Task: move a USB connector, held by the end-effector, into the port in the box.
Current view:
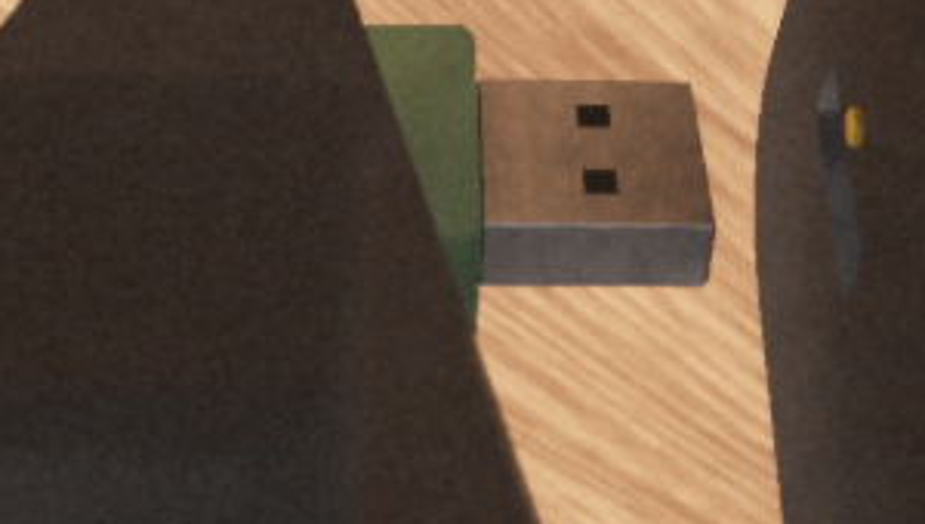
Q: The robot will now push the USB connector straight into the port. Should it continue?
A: Not yet. Turn the USB connector 17 degrees clockwise, as seen from its rear end. Then guide it straight in.
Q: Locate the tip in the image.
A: (699, 181)
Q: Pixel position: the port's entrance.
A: (837, 181)
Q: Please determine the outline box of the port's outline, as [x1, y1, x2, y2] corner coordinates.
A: [815, 58, 862, 307]
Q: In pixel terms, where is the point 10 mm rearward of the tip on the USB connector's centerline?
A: (513, 179)
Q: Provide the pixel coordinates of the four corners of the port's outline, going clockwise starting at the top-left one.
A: (833, 58), (862, 260), (842, 307), (815, 110)
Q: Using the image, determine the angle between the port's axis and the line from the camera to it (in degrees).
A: 77 degrees
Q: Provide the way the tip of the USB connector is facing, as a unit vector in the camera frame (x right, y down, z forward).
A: [1.00, 0.01, 0.06]
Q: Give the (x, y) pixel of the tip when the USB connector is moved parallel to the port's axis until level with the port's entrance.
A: (838, 182)
